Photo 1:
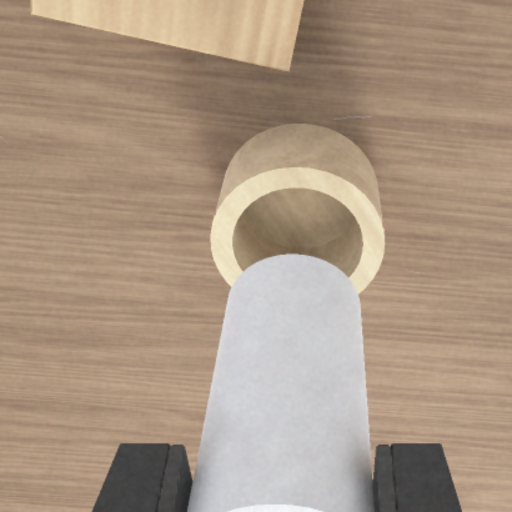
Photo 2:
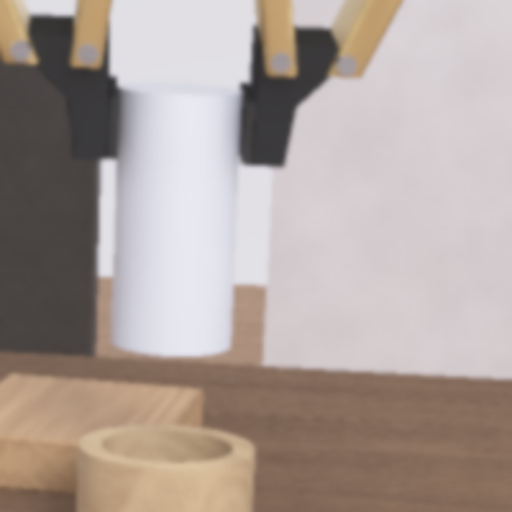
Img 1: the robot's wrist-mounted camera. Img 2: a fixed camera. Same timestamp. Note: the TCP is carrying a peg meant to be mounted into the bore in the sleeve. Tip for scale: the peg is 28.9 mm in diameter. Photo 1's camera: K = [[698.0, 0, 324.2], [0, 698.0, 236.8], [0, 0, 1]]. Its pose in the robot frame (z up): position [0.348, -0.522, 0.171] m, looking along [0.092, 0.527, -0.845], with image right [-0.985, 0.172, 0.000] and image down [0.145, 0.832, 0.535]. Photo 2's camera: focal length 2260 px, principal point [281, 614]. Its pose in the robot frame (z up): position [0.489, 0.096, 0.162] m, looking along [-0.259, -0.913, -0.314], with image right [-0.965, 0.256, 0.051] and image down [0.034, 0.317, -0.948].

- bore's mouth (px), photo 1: [297, 245]
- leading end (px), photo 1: [293, 309]
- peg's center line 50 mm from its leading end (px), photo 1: [282, 507]
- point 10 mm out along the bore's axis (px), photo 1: [296, 268]
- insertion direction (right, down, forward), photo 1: [0.00, -0.53, 0.84]
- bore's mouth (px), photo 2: [167, 445]
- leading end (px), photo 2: [170, 343]
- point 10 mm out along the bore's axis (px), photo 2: [168, 406]
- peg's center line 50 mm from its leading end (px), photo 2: [178, 133]
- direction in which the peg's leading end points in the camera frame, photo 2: [-0.05, 0.95, 0.31]
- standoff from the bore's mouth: 25.5 mm
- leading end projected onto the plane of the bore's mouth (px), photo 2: [167, 445]
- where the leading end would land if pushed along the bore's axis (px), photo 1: [297, 245]
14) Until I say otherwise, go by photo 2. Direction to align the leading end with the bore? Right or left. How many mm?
0.0 mm
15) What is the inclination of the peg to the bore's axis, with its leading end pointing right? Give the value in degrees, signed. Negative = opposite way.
0.0
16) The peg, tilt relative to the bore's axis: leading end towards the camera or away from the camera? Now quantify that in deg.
0.0 deg
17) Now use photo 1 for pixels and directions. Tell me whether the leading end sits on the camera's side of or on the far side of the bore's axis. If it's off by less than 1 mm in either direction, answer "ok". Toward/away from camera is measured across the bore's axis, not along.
ok
